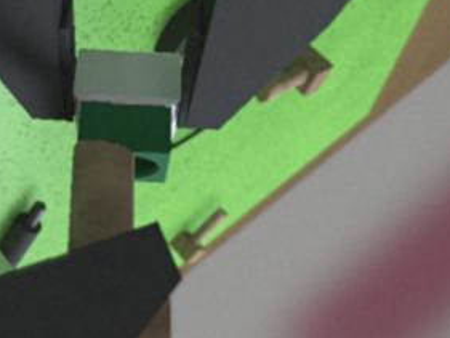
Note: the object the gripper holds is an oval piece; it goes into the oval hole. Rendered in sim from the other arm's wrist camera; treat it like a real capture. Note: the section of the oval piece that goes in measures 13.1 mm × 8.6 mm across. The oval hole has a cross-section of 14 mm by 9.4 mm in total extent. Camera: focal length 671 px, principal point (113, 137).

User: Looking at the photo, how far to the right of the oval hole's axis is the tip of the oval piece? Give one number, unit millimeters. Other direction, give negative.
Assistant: -4.0
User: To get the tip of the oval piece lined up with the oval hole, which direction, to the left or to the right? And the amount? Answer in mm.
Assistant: 4.0 mm right
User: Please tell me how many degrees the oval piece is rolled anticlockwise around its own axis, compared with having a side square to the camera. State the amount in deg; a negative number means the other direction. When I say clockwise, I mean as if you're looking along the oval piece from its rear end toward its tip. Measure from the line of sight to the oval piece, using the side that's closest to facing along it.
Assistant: -26
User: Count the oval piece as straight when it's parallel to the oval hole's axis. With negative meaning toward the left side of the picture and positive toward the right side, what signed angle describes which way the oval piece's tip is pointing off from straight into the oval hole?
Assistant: -2°
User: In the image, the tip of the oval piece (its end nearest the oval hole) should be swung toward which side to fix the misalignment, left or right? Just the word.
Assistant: right
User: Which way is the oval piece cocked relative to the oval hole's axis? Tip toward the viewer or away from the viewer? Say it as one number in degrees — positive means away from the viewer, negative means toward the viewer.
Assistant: 0
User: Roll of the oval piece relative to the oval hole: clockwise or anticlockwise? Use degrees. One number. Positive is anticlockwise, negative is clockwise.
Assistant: -26
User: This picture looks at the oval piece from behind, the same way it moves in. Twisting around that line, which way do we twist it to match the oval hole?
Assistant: Counterclockwise.
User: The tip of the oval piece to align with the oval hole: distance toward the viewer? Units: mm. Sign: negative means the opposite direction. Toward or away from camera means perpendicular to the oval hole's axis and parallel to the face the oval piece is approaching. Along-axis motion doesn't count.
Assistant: -7.5
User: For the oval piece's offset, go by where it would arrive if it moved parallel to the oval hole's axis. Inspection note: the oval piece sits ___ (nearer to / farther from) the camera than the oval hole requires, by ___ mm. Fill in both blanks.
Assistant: Nearer to, 7.5 mm
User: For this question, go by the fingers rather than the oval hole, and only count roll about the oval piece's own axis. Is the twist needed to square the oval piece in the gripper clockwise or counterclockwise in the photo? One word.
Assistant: clockwise
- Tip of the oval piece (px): (104, 150)
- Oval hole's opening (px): (122, 166)
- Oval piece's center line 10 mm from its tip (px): (102, 196)
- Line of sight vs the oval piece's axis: 63°
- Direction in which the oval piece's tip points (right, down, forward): [0.02, -0.88, 0.48]
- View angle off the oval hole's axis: 64°
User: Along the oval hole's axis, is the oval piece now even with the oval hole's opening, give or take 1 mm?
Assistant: Yes
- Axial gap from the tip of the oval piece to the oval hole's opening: 0.4 mm
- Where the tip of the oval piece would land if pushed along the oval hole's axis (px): (104, 148)
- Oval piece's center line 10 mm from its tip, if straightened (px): (100, 196)
